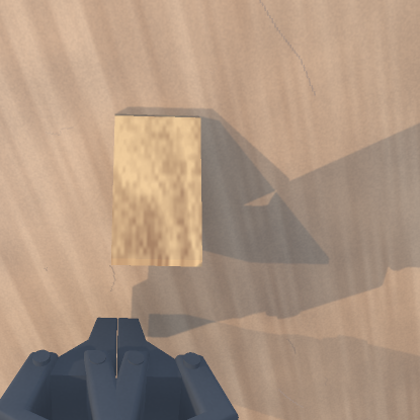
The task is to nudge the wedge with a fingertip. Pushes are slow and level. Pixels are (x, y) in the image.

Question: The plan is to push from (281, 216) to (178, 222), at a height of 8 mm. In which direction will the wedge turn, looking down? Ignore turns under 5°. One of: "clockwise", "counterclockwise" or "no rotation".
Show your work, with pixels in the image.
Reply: In the image, it goes mostly left.
The center of mass is at (155, 198).
The push's line passes below the center of mass.
Pushing left, below the center of mass, turns it clockwise.
Answer: clockwise
